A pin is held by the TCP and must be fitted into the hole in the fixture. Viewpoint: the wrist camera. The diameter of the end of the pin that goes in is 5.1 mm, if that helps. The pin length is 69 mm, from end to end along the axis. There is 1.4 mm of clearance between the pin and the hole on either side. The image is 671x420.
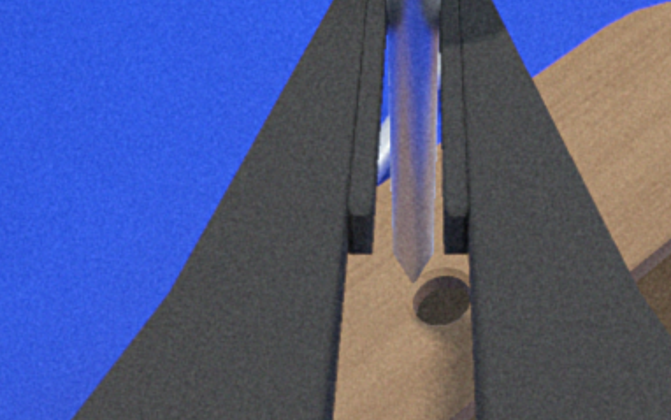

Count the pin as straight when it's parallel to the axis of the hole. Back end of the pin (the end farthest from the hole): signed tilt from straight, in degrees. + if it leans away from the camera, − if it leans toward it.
-10.3°

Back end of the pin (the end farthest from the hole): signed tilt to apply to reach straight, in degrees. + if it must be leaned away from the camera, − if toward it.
10.3°

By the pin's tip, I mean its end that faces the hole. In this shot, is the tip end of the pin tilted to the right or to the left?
It's tilted to the left.

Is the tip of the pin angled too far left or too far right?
Too far left

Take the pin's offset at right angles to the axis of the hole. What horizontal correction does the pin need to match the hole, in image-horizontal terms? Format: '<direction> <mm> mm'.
right 2.7 mm

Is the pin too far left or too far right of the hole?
left
